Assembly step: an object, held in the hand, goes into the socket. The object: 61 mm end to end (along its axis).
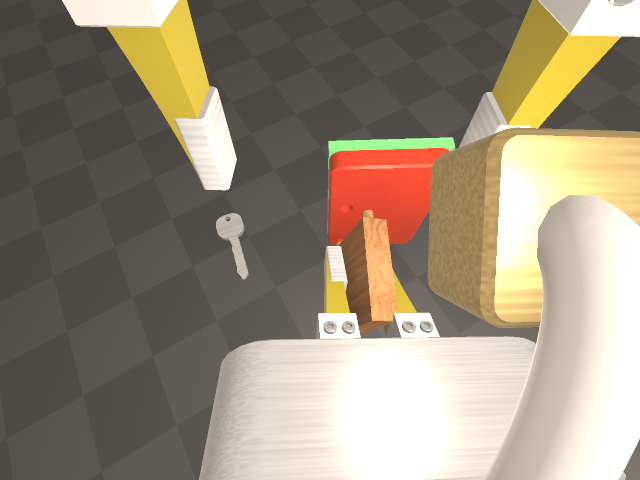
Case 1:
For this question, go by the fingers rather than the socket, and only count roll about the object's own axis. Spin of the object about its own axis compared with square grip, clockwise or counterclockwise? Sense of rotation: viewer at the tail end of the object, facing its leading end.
Clockwise
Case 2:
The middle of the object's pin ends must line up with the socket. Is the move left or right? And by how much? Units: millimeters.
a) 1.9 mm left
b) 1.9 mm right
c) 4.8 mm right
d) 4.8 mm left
d
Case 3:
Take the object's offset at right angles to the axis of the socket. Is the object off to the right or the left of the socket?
It's off to the right.
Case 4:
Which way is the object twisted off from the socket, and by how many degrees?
Clockwise, 16.8°
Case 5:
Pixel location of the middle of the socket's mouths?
x=344, y=226
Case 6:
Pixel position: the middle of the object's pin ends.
x=352, y=229
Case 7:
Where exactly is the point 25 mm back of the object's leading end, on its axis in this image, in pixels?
x=354, y=267
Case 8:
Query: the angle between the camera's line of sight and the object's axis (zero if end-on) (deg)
64.5
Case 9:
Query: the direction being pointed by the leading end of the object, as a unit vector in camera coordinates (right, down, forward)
[-0.02, -0.92, 0.40]
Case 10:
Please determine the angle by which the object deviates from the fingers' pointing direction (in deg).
27.6
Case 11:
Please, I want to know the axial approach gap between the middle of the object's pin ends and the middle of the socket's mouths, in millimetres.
2.1
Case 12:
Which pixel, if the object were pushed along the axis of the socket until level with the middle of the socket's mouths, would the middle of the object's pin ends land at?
x=351, y=225
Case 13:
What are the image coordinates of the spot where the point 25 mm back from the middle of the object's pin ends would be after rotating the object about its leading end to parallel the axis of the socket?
x=354, y=267
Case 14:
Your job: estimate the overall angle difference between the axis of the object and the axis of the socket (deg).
0.2
